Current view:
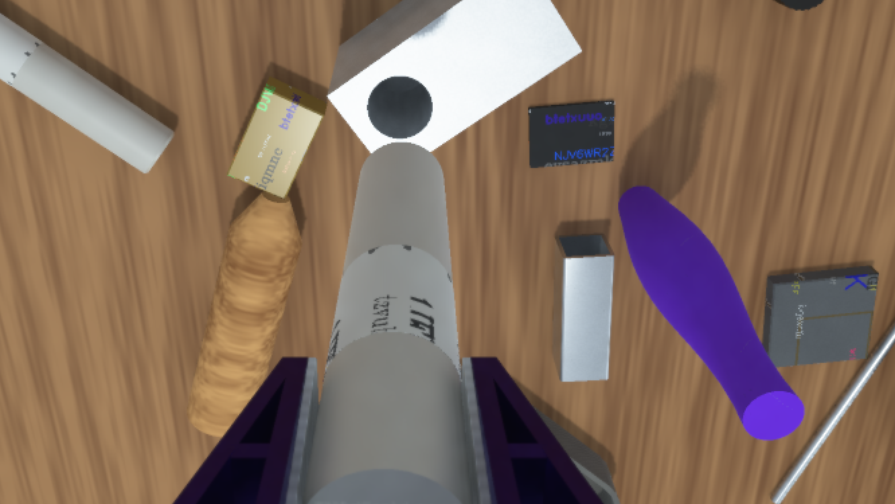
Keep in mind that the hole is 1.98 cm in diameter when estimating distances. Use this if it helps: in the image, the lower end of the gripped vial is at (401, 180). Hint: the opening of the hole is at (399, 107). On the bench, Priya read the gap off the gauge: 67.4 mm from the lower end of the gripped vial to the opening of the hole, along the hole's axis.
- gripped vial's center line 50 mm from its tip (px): (397, 282)
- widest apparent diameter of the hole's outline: 66 px
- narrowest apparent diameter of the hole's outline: 63 px
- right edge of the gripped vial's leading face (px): (439, 179)
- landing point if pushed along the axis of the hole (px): (399, 94)
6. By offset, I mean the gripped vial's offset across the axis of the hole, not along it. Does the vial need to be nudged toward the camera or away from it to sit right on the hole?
Away from it
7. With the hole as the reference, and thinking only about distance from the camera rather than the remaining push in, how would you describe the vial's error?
Closer to the camera than the target
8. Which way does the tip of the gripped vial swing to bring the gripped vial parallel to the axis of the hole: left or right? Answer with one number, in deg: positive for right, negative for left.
-1
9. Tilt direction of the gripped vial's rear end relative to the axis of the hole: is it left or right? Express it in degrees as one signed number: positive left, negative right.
1
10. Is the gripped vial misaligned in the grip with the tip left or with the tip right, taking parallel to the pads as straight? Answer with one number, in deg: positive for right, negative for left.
1
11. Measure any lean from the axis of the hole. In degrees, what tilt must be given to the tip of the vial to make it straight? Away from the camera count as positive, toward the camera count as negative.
-2°
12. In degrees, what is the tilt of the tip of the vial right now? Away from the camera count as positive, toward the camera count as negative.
+2°
